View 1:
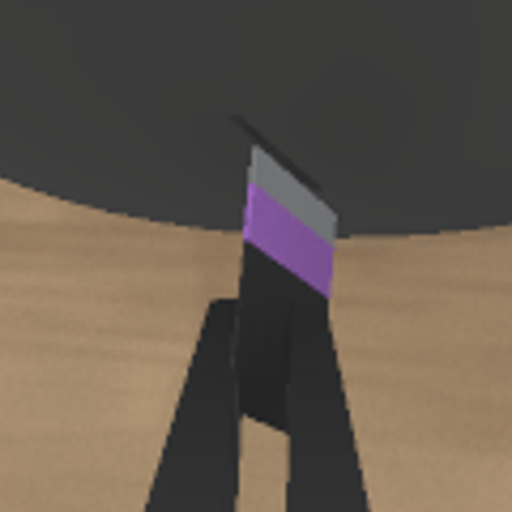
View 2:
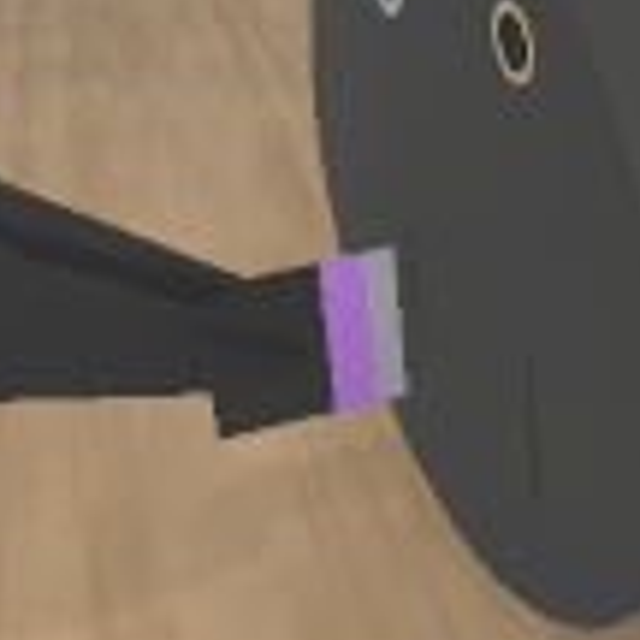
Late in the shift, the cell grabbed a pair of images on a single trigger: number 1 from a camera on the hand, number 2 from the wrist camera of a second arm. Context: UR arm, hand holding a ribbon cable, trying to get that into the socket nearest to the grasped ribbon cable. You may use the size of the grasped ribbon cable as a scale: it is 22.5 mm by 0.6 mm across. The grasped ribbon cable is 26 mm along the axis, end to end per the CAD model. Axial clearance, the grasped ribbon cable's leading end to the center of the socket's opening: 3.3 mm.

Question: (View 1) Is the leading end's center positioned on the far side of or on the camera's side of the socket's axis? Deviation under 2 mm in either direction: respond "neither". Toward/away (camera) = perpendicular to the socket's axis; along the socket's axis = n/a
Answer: neither
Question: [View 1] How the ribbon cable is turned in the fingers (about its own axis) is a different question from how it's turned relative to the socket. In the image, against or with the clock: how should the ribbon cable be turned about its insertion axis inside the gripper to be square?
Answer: with the clock
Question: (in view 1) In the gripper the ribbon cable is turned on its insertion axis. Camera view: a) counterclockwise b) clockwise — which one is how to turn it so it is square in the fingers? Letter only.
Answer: b
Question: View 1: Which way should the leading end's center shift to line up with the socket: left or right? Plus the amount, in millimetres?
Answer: left, 2.2 mm
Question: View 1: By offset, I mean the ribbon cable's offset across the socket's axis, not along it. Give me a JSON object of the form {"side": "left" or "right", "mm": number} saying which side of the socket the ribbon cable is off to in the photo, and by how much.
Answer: {"side": "right", "mm": 2.2}
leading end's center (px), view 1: (297,183)
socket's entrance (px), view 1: (277,156)
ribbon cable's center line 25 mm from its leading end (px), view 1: (276,415)
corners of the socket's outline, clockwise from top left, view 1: (227,118), (237,116), (321,189), (312,190)
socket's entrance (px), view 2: (414,305)
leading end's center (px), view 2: (399,322)
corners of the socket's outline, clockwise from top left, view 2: (406,226), (409,229), (423,380), (419,377)
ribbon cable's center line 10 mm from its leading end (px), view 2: (327,339)
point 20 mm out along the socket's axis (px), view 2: (275,344)
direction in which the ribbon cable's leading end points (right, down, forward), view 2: [0.95, -0.23, 0.22]
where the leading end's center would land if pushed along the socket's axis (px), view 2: (421,316)
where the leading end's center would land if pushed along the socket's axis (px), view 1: (297,155)
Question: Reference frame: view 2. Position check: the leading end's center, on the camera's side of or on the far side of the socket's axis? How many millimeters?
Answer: camera's side, 1.5 mm
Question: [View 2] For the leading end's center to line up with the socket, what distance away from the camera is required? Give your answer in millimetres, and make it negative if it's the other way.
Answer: 1.5
